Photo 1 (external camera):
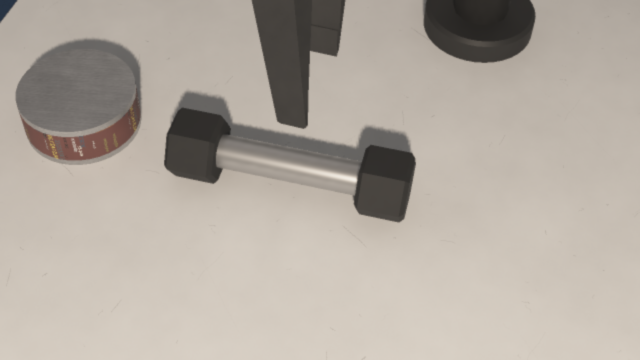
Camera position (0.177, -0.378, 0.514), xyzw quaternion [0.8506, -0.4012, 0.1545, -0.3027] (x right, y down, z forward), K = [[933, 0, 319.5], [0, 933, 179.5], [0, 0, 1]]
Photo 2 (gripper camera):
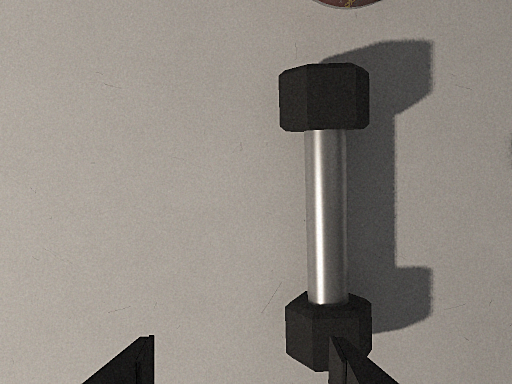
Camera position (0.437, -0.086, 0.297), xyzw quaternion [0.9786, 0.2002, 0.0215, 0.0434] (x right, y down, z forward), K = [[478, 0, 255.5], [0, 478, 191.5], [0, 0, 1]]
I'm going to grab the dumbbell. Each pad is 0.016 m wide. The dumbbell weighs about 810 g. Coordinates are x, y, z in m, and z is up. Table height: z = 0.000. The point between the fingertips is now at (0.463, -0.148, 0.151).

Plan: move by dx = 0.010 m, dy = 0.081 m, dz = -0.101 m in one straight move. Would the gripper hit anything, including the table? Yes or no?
No
